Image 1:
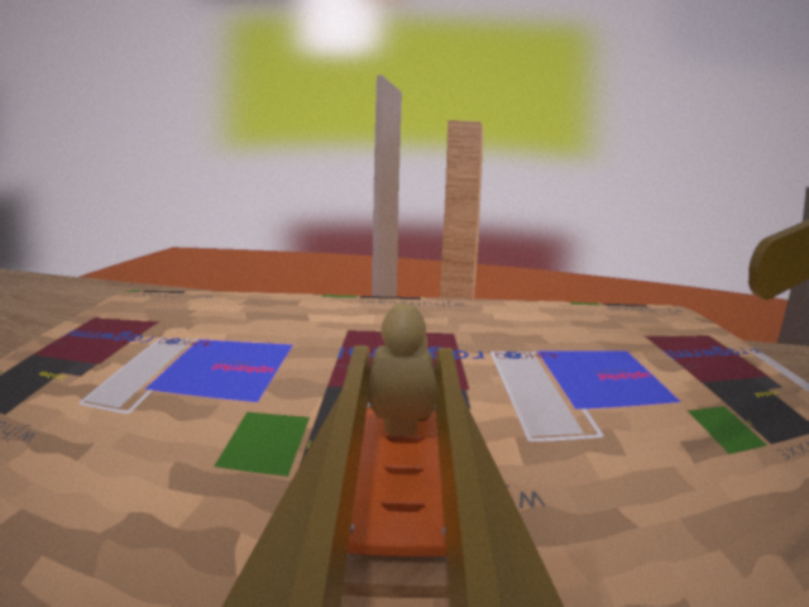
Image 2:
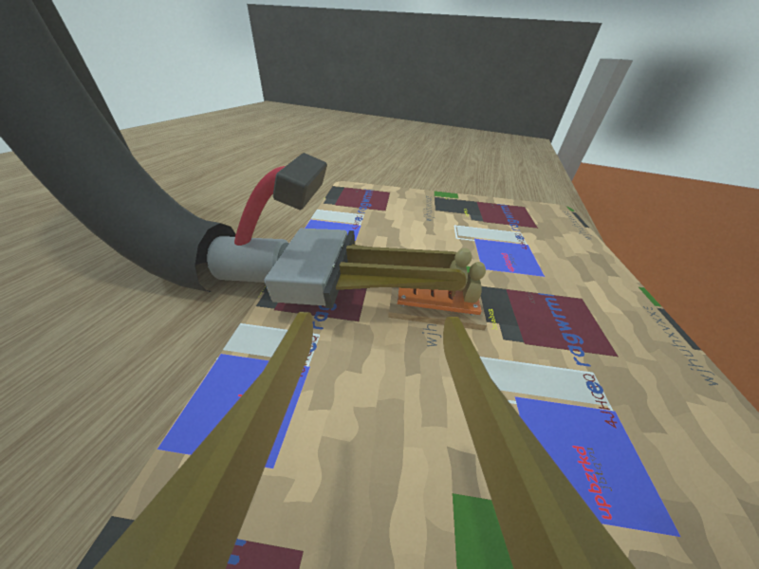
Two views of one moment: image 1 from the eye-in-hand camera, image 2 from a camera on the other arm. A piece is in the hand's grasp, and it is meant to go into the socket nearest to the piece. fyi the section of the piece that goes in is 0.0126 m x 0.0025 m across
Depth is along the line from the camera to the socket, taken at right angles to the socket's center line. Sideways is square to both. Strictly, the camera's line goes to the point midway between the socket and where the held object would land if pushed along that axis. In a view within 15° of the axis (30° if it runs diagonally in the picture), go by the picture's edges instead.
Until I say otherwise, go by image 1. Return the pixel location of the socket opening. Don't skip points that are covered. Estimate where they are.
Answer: (404, 439)
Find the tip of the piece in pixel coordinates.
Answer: (400, 433)
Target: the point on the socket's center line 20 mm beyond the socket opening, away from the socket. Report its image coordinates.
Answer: (406, 395)
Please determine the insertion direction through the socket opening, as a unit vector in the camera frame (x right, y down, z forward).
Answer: [-0.03, 0.95, 0.31]
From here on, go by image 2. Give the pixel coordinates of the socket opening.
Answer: (450, 294)
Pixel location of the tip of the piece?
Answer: (452, 292)
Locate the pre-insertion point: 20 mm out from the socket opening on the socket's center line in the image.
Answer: (454, 279)
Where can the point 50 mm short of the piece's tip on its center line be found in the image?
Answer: (465, 251)
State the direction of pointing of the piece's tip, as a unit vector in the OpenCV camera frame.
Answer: [-0.06, 0.76, 0.65]
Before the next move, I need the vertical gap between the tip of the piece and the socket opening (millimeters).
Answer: 1 mm
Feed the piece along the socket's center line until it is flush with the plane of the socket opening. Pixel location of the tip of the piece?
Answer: (452, 293)
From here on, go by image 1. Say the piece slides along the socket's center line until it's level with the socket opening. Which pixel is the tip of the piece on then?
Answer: (400, 436)
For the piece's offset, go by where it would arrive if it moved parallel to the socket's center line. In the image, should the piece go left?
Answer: No
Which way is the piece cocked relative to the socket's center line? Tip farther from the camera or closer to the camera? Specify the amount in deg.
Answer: 0°
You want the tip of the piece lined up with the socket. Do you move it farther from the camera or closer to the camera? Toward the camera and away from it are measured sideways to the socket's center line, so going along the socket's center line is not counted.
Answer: closer
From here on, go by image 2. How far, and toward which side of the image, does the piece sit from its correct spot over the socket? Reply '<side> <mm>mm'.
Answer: right 2mm
